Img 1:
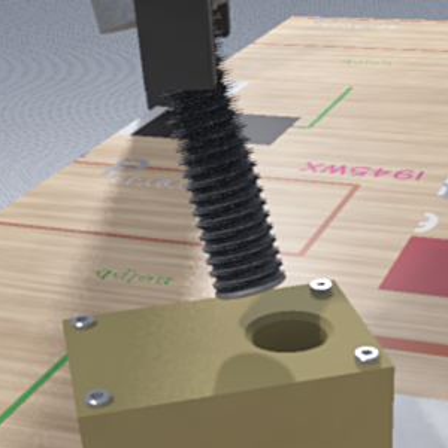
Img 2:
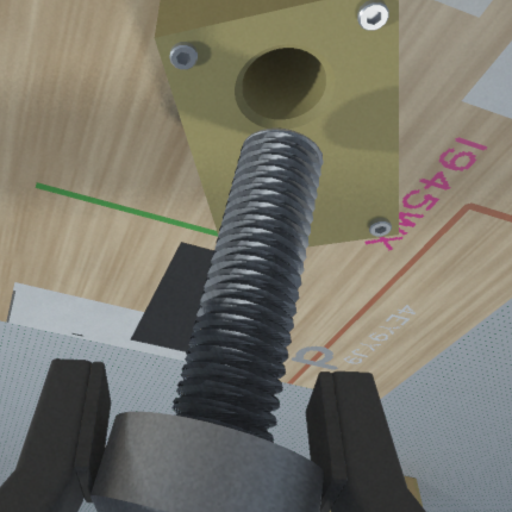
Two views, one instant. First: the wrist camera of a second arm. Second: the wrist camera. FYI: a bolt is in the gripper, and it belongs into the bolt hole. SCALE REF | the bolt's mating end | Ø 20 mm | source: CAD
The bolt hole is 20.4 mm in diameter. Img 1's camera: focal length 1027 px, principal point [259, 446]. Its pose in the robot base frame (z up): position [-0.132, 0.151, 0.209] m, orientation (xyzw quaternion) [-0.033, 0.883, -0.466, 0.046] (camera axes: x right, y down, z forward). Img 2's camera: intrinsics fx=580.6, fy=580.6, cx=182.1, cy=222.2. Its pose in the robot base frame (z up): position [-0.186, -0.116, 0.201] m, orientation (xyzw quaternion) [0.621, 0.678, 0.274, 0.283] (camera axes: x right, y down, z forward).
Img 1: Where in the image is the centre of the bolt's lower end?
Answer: [251, 288]
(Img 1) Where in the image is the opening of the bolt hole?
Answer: [289, 331]
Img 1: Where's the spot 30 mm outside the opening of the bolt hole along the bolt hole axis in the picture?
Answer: [285, 224]
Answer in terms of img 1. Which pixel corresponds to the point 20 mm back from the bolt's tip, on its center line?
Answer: [231, 212]
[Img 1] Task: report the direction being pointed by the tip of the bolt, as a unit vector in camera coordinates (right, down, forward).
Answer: [0.25, 0.90, 0.35]
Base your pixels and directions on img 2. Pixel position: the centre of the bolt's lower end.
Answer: [282, 154]
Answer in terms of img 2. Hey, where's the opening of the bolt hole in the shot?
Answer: [284, 89]
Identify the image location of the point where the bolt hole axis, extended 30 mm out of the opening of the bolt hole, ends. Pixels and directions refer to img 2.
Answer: [295, 172]
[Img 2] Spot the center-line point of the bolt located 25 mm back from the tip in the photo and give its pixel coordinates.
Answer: [262, 243]
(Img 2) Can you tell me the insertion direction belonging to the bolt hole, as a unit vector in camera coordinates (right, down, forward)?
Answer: [0.04, -0.72, 0.69]
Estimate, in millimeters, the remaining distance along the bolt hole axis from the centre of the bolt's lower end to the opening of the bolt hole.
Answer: 12.7 mm
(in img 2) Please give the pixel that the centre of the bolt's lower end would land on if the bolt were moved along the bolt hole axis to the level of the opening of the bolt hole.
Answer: [278, 121]
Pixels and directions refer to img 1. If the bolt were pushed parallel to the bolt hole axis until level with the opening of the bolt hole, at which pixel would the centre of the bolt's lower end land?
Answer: [253, 331]
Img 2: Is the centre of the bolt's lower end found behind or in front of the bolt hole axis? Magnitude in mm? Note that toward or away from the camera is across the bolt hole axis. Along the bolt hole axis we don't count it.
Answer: Behind, 9.1 mm
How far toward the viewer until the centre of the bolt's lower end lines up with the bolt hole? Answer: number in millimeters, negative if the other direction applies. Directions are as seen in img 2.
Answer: +9.1
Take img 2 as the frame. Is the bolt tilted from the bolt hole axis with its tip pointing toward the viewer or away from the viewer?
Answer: Toward
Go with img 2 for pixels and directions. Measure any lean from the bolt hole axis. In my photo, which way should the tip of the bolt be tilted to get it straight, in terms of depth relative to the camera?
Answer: Away from the camera
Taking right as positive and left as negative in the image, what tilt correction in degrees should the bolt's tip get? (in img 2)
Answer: -15°
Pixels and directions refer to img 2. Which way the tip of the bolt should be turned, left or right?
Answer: It should be turned to the left.
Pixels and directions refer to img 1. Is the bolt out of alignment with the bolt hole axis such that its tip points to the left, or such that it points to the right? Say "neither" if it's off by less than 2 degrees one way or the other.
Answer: Right
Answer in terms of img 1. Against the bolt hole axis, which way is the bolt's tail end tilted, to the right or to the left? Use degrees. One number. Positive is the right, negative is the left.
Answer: -12
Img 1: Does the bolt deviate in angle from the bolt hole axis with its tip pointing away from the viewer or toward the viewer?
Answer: Toward
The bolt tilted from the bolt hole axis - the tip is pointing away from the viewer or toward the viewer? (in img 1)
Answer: Toward
